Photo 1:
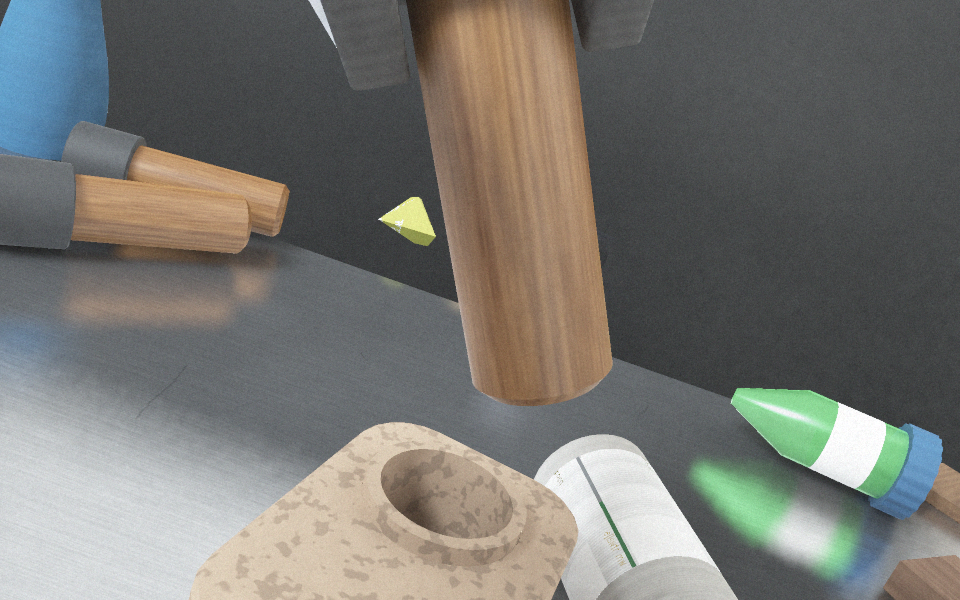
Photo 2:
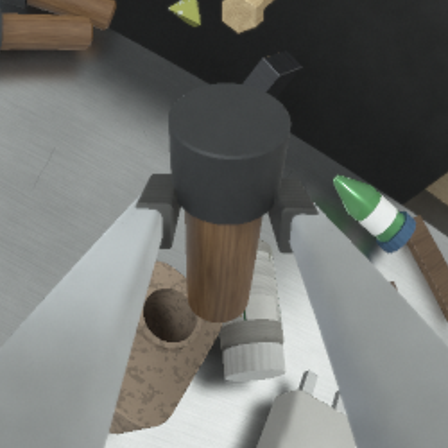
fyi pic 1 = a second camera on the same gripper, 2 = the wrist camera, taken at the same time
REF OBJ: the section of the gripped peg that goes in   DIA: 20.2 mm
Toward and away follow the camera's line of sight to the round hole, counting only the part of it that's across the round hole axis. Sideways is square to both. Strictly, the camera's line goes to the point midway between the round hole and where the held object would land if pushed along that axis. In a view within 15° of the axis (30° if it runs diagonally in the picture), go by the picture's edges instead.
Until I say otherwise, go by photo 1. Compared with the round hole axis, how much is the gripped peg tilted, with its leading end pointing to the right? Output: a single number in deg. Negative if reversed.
27
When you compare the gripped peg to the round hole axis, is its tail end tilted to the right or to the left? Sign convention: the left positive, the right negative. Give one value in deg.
27
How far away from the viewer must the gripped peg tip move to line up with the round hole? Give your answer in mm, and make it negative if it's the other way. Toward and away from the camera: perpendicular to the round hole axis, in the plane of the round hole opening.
-3.2
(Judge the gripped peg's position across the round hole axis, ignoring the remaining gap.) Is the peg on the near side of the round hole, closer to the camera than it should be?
No
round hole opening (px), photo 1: (447, 490)
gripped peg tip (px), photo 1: (543, 381)
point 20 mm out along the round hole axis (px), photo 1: (488, 377)
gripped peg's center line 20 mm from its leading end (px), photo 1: (523, 246)
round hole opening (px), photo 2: (170, 314)
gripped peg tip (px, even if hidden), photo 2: (217, 298)
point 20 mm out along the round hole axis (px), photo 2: (194, 296)
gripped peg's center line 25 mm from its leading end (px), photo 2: (221, 254)
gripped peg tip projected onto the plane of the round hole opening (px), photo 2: (190, 317)
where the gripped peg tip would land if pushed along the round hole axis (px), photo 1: (497, 497)
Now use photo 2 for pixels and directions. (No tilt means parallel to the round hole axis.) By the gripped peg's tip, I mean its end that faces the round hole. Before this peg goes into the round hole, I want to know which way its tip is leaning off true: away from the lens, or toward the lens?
Away from the lens
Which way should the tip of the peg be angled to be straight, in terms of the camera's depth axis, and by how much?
Toward the camera, 14°
